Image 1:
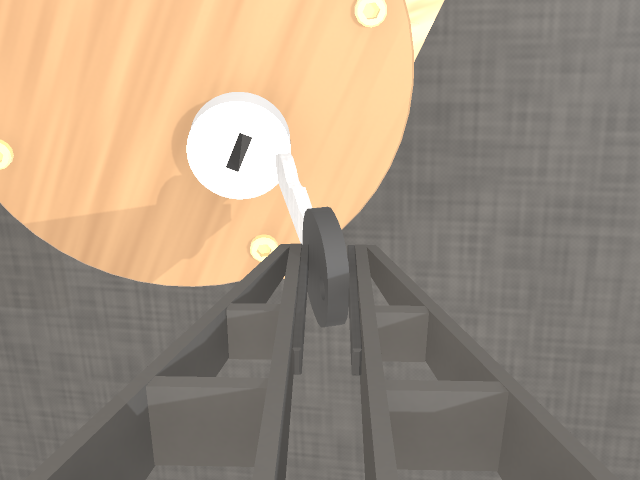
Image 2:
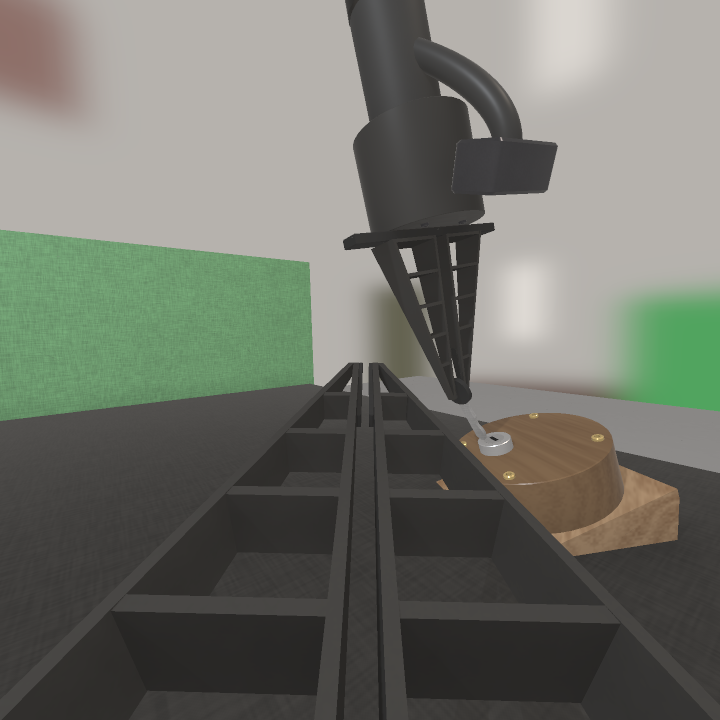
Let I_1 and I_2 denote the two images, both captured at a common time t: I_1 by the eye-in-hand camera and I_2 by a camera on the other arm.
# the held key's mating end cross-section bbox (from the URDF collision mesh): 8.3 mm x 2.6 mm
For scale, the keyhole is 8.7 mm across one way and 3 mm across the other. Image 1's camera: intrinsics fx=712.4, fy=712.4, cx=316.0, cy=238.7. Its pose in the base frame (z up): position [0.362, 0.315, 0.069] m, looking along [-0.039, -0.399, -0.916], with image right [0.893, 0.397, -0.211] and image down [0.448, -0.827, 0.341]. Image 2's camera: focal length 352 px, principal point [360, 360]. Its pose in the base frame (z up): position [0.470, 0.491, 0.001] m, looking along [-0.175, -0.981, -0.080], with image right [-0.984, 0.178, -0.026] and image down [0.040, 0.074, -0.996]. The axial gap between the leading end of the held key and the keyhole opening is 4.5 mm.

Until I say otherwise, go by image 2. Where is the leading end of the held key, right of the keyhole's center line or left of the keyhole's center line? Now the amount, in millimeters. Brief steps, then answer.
Leading end at [484, 438], keyhole at [493, 438]
Gap along the axis ≈ 4.5 mm
Pushed straight in, it lands at [485, 444]
Its miss has a component of 9.3 px left
Scale that way ≈ 1.45 px/mm
Offset = 9.3 / 1.45 = 6.4 mm
=> 6.4 mm left
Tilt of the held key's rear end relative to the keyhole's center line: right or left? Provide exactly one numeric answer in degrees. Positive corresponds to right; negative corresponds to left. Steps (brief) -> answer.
Leading end at [484, 438]
30 mm back along its center line: [464, 403]
If it were straight, that would be at [472, 399]
The difference has a component of 9.2 px left
At about 1.48 px/mm, that's 9.2 / 1.48 = 6.2 mm
Its rear end leans asin(6.2 / 30) = 12° that way, so its leading end points right
=> -12
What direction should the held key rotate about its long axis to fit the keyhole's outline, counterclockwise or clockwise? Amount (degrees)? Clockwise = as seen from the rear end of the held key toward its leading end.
23° clockwise
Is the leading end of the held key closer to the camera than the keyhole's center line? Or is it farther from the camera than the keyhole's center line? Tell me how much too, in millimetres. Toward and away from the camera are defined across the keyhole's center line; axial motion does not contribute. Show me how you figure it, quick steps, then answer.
Image 2: leading end at [484, 438], keyhole at [493, 438]
Image 1: leading end at [281, 159], keyhole at [238, 152]
Let g be the gap along the axis, d the offset away from image 2's camera, and s the offset to the right in image 2
s ≈ -6.4 mm
In image 2 it looks 1.2 mm out along the axis: 0.91 g + 0.42 d + 0.01 s = 1.2
In image 1 it looks 9.3 mm across the axis (right is positive): -0.63 d - 0.78 s = 9.3
Solving: g = 4.5 mm, d = -6.8 mm
=> 6.8 mm closer
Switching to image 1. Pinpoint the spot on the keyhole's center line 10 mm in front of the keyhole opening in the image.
[236, 169]
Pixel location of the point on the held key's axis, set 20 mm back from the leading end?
[300, 207]
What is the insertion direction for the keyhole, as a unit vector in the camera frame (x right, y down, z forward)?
[-0.06, -0.46, 0.89]
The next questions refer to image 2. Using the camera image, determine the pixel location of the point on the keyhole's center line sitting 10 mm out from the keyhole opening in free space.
[490, 426]
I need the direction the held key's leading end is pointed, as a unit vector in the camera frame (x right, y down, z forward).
[0.50, 0.86, 0.11]
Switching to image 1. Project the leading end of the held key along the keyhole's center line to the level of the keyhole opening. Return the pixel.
[281, 152]
